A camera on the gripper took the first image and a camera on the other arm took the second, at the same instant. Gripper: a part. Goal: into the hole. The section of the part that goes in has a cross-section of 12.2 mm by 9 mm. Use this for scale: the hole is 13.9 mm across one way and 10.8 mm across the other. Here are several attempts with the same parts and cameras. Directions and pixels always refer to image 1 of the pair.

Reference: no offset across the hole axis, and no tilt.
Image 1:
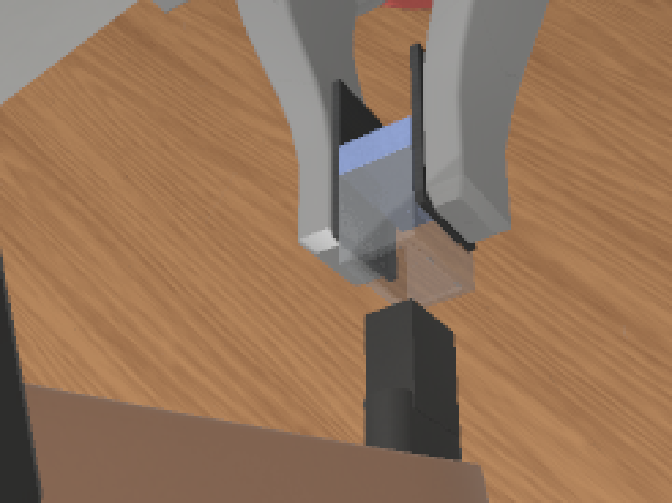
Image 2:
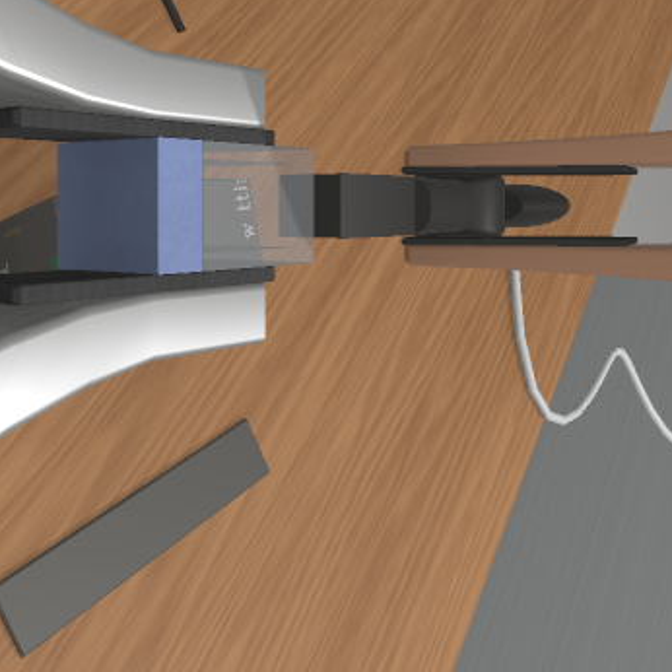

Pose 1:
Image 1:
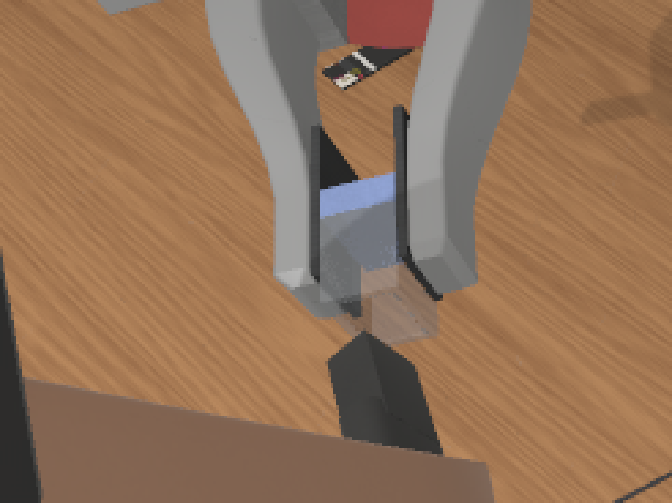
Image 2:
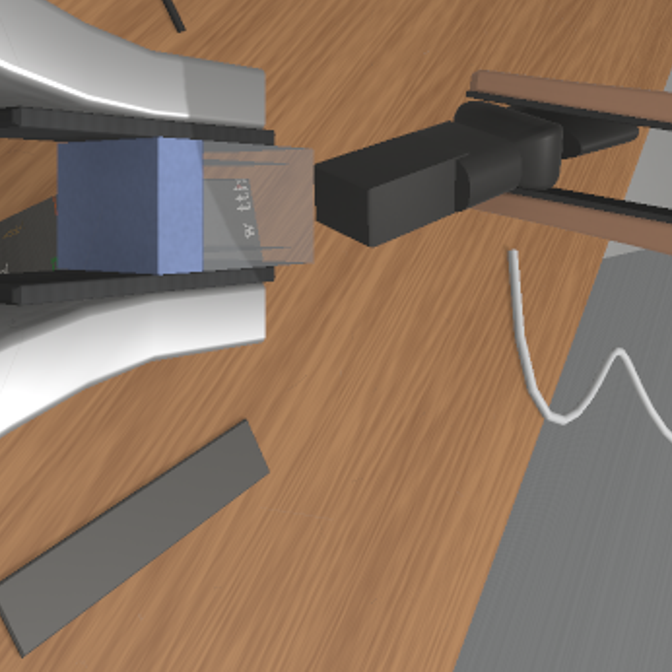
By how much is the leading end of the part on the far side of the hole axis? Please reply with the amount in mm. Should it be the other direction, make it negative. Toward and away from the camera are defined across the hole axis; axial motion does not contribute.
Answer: -3.8
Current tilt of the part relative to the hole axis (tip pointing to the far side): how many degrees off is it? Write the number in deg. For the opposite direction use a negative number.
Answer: 18.2
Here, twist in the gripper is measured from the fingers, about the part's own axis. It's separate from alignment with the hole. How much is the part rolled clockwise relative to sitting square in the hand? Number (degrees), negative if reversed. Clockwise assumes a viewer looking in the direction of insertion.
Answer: -6.8
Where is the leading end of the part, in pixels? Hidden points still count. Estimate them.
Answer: (370, 361)
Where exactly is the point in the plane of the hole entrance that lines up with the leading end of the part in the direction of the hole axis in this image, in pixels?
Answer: (369, 308)
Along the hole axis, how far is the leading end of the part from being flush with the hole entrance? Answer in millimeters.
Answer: 10.6 mm

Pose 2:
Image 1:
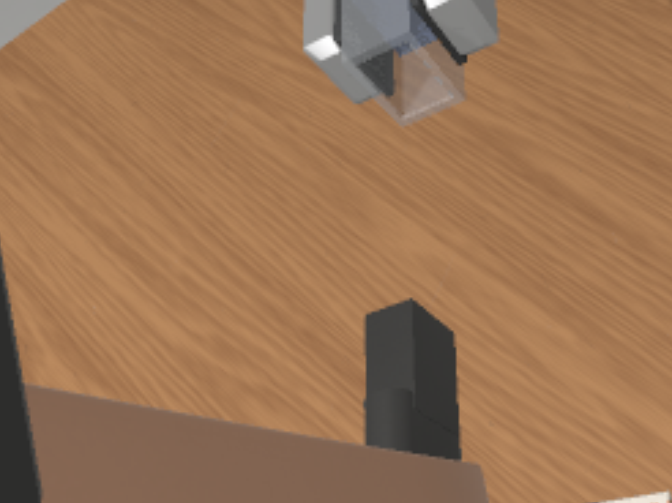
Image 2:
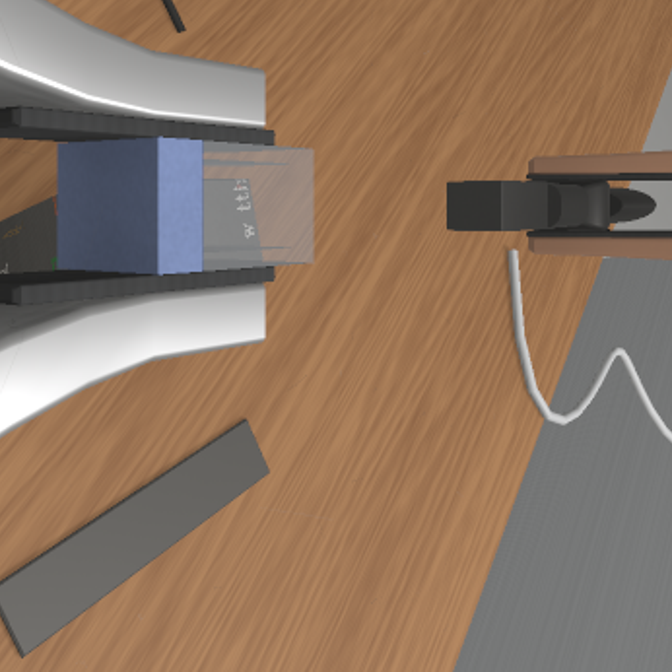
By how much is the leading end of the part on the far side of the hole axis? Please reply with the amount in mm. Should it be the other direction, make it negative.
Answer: -0.2
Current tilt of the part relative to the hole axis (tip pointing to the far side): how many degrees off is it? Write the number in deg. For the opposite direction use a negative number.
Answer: 0.1
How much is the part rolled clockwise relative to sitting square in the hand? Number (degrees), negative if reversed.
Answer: 0.0
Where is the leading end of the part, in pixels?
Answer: (410, 322)
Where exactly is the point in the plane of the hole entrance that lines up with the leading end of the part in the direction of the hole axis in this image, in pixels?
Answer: (404, 81)
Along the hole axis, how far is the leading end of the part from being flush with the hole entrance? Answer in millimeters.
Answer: 51.4 mm
